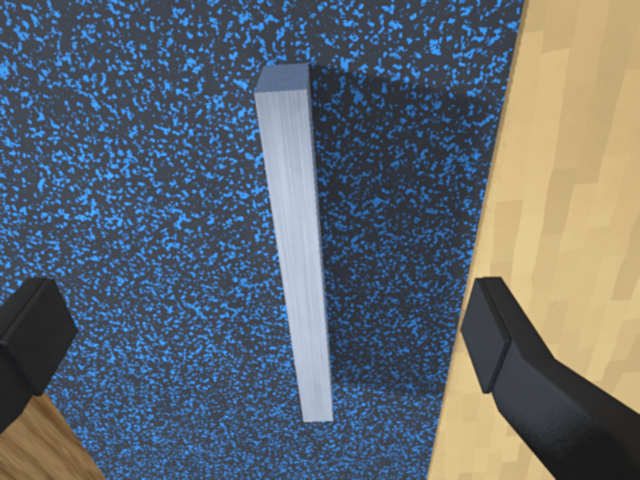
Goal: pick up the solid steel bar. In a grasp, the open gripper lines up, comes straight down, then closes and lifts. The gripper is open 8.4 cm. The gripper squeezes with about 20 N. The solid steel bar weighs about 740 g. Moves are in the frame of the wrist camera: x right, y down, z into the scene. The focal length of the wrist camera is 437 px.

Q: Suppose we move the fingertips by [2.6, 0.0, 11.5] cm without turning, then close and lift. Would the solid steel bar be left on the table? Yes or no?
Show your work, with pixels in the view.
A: Open fingertips: [263, 268] and [440, 268]
Their height above the table: 1.0 cm
Way in: clear.
The fingers overlap it by 2.1 cm from their tips.
Width at the pads: 1.6 cm
Once gripped, the pads press on it head-on.
Weight: about 740 g
Center of mass: [305, 279], 0.2 cm horizontally from the middle of where it's gripped
The pads can hold that.
Answer: No
